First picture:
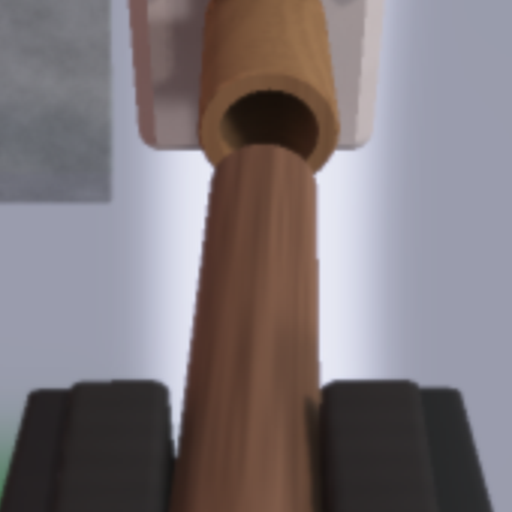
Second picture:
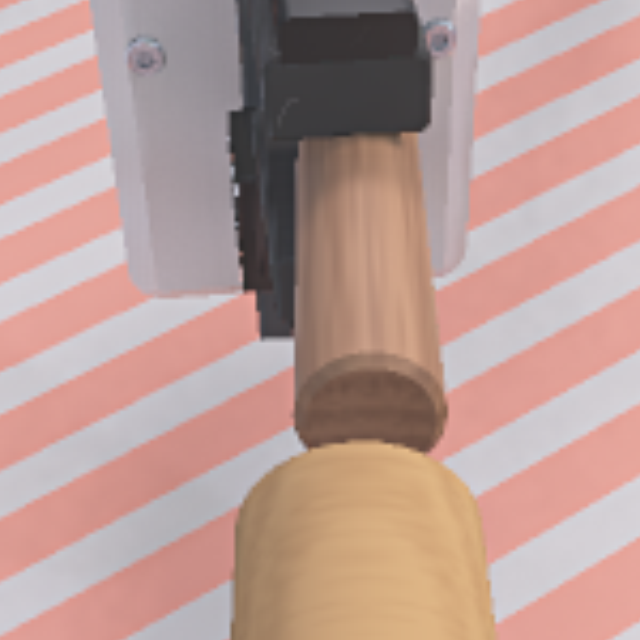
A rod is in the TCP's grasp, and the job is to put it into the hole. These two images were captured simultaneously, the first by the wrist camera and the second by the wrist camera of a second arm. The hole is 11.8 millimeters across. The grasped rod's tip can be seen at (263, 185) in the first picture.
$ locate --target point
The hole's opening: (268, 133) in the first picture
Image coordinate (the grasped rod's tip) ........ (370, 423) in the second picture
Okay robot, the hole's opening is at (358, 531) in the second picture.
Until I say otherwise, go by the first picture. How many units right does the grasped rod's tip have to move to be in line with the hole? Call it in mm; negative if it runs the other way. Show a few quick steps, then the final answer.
Leading end at (263, 185), hole at (268, 133)
Gap along the axis ≈ 12.2 mm
Pushed straight in, it lands at (262, 124)
Its miss has a component of 6.4 px left
Scale that way ≈ 8.58 px/mm
Offset = 6.4 / 8.58 = 0.7 mm
=> 0.7
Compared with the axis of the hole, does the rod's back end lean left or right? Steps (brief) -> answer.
Leading end at (263, 185)
30 mm back along its center line: (252, 388)
If it were straight, that would be at (268, 390)
The difference has a component of 16.2 px left
At about 11.77 px/mm, that's 16.2 / 11.77 = 1.4 mm
Its back end leans asin(1.4 / 30) = 3° that way, so its leading end points right
=> Left
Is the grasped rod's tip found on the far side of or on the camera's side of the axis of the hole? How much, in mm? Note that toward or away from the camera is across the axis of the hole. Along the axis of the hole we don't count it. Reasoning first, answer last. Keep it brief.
The first picture: leading end at (263, 185), hole at (268, 133)
The second picture: leading end at (370, 423), hole at (358, 531)
Let g be the gap along the axis, d the offset away from the first picture's camera, and s the offset to the right in the first picture
s ≈ -0.7 mm
In the first picture it looks 5.5 mm out along the axis: 0.54 g + 0.84 d = 5.5
In the second picture it looks 8.0 mm out along the axis: 0.7 g + 0.04 d + 0.71 s = 8.0
Solving: g = 12.2 mm, d = -1.3 mm
=> Camera's side, 1.3 mm
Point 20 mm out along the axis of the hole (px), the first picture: (272, 240)
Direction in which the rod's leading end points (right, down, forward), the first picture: [0.03, -0.66, 0.75]
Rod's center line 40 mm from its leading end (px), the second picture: (358, 162)
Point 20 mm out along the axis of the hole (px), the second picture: (351, 350)
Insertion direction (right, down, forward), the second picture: [0.04, 0.73, -0.69]
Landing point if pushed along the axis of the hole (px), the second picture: (377, 539)
